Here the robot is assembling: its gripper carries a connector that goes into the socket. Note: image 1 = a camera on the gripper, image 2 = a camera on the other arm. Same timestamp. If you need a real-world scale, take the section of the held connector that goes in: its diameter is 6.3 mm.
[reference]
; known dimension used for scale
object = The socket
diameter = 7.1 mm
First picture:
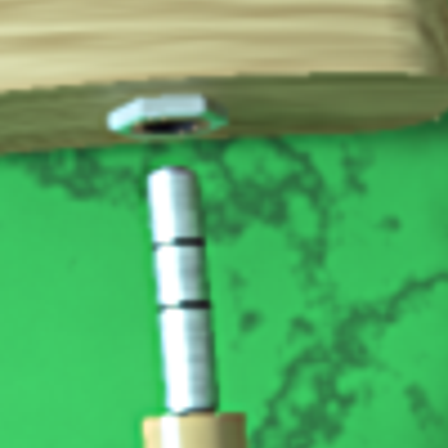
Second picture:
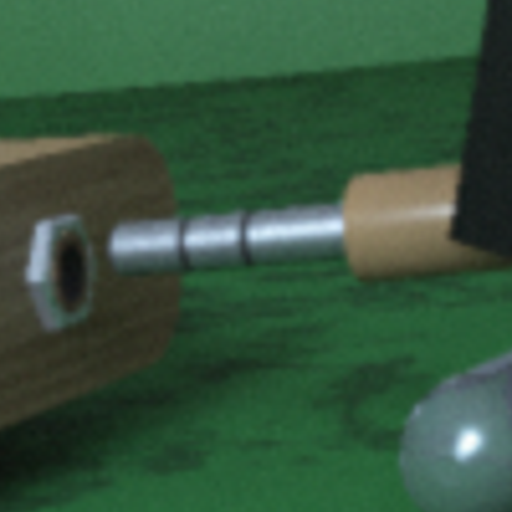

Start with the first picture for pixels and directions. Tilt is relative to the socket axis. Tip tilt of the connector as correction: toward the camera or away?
As correction, the tip should be tilted 1.9° toward the camera.

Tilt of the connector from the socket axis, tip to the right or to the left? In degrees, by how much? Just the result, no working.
0.6° left

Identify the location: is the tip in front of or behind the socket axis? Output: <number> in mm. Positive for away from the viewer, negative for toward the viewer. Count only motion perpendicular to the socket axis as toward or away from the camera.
-2.5

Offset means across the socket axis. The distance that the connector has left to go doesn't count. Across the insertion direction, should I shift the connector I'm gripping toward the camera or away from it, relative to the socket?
I should shift it away from the camera.

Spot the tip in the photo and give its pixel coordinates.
(172, 170)

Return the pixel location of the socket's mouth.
(170, 127)

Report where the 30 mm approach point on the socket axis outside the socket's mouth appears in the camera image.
(190, 366)

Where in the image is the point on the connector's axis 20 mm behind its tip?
(187, 333)

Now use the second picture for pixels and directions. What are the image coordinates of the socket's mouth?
(71, 272)

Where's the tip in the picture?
(116, 250)

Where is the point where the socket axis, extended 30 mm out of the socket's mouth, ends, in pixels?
(313, 262)

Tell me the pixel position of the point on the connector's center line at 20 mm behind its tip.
(278, 237)

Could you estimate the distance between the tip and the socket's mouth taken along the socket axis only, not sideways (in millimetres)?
6.2

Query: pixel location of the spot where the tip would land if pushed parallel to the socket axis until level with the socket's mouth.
(68, 252)

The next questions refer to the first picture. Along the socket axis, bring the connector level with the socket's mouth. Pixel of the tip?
(168, 122)

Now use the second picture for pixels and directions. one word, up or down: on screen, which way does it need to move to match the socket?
down

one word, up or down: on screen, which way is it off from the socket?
up
